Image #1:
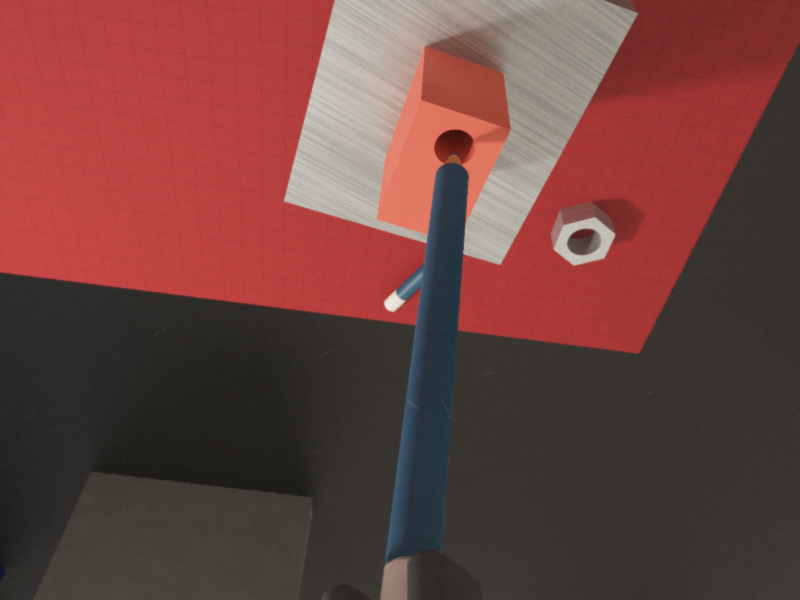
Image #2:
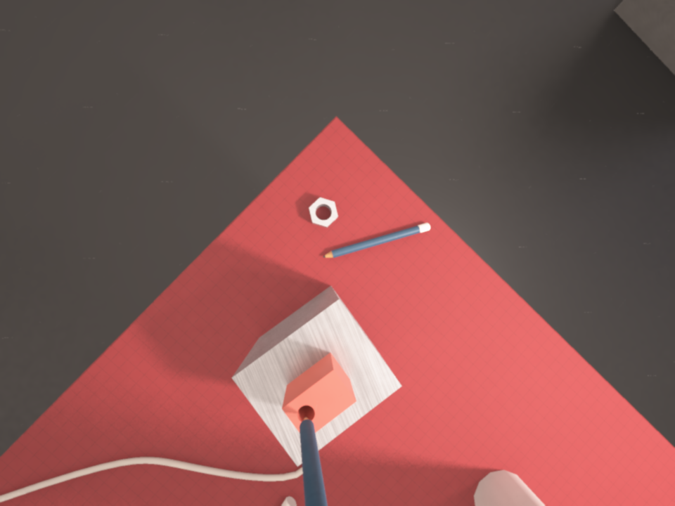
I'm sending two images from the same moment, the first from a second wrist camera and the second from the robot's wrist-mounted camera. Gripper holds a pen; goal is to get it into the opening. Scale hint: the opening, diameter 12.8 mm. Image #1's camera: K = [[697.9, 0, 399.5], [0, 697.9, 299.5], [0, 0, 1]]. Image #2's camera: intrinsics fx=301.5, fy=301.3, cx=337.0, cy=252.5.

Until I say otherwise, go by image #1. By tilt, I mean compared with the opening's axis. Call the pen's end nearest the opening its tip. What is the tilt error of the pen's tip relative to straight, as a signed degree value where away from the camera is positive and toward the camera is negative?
-4°

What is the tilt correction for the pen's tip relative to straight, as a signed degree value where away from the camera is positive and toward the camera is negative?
+4°

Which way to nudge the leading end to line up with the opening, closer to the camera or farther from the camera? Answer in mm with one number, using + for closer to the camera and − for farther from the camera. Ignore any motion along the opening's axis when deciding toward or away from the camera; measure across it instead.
-0.5

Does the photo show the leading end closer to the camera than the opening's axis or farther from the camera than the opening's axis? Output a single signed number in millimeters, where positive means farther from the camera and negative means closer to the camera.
-0.5

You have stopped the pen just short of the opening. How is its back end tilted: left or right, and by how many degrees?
Left, 3°

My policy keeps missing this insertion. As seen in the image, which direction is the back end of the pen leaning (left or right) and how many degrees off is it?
Left, 3 degrees
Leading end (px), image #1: (454, 153)
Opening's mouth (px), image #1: (454, 147)
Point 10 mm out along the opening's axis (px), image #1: (454, 164)
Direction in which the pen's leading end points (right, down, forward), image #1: [0.11, -0.71, 0.69]
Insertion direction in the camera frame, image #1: [0.05, -0.67, 0.74]
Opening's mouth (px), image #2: (306, 414)
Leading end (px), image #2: (305, 417)
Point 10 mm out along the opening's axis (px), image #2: (305, 421)
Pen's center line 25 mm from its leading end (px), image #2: (308, 437)
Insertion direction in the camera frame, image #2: [-0.08, 0.02, 1.00]
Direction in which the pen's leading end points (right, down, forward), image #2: [-0.16, 0.04, 0.99]
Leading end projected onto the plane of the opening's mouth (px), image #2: (305, 414)
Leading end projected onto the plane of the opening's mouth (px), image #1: (454, 146)
